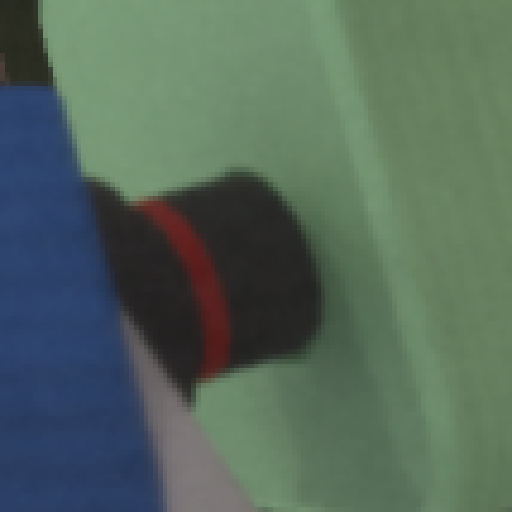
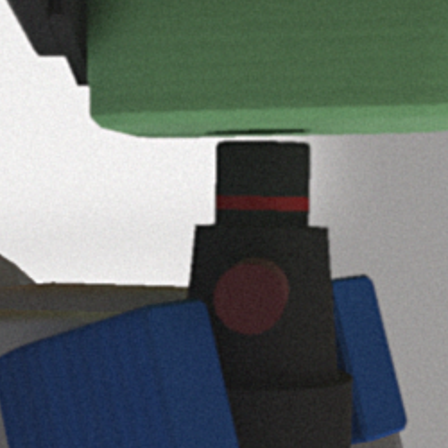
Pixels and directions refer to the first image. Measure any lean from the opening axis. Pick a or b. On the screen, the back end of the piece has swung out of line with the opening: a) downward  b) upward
a
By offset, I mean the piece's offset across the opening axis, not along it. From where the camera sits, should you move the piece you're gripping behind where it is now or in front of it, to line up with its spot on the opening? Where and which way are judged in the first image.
Behind
